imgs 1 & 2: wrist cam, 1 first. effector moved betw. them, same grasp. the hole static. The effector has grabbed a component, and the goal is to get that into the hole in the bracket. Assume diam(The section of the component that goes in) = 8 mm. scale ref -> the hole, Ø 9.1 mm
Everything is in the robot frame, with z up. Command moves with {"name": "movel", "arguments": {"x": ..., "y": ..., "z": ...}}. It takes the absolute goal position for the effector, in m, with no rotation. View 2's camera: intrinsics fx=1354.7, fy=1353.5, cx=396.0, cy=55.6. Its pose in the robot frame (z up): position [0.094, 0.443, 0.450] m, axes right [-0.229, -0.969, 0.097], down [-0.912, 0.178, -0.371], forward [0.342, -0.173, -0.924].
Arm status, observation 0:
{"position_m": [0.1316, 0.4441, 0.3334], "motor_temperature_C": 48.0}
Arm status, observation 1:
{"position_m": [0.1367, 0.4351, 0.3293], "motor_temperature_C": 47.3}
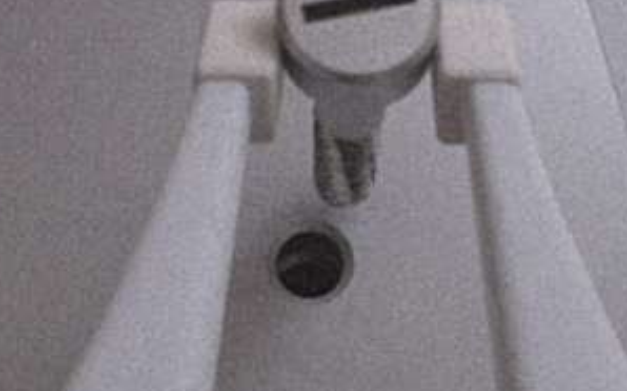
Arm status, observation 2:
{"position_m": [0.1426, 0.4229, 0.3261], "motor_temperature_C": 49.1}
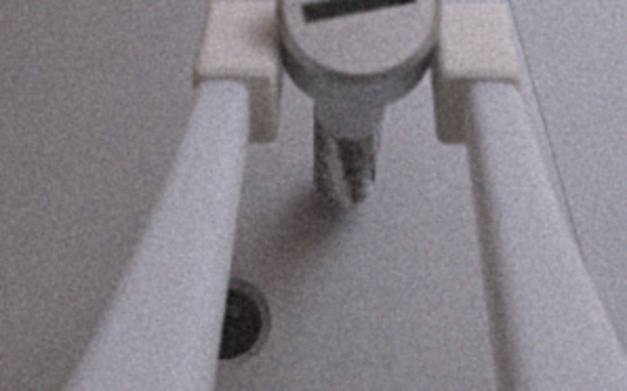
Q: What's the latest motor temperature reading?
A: 49.1 C
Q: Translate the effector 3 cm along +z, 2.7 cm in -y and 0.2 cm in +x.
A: {"name": "movel", "arguments": {"x": 0.1446, "y": 0.3959, "z": 0.3561}}
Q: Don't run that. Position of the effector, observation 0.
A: [0.1316, 0.4441, 0.3334]
